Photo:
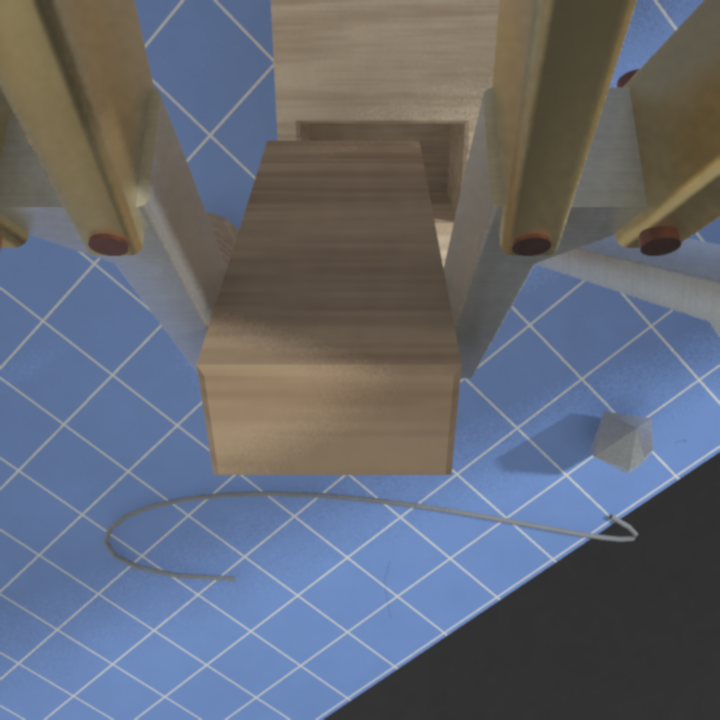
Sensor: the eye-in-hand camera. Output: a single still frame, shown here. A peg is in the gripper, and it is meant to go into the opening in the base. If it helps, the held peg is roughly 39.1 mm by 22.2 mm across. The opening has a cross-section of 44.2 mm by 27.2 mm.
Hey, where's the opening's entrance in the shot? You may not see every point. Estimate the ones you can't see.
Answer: [381, 175]
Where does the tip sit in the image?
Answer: [343, 180]
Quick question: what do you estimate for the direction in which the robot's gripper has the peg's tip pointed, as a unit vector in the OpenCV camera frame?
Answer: [0.00, -0.57, 0.82]
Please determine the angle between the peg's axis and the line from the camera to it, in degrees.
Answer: 21
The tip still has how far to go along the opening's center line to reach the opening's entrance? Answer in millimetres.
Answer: Hard to tell when looking along the axis: roughly 0 to 16 mm. A side view would help.
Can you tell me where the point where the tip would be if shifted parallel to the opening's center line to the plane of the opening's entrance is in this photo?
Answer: [344, 174]
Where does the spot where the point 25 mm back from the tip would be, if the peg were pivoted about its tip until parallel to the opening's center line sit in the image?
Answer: [341, 205]
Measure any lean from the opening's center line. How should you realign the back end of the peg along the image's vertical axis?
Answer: Tilt it up
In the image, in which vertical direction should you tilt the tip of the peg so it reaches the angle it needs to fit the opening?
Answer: Down
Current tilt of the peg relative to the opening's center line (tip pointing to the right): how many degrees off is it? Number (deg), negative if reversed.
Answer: 0
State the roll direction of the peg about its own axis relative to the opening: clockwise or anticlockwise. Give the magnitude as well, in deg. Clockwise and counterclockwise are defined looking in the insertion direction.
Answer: 0°
